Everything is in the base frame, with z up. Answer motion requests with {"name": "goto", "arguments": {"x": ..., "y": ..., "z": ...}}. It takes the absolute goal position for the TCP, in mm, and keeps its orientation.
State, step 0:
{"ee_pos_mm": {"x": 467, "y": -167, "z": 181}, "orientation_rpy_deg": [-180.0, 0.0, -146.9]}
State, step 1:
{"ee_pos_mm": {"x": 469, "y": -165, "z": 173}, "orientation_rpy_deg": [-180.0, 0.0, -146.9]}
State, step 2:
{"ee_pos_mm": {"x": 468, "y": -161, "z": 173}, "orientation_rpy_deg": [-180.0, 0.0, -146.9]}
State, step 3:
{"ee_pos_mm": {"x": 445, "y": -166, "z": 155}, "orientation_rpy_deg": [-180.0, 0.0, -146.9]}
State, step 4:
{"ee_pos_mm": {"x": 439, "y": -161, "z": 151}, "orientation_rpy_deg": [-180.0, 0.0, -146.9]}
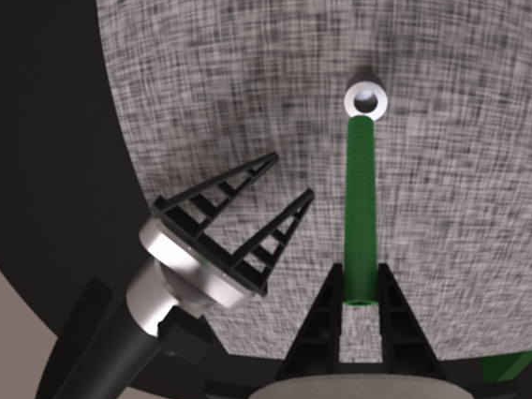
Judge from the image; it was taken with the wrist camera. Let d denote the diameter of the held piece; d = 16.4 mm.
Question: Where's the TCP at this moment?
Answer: {"x": 439, "y": -161, "z": 151}
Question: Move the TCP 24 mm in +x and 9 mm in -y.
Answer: {"name": "goto", "arguments": {"x": 463, "y": -170, "z": 151}}
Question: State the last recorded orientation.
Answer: [-180.0, 0.0, -146.9]
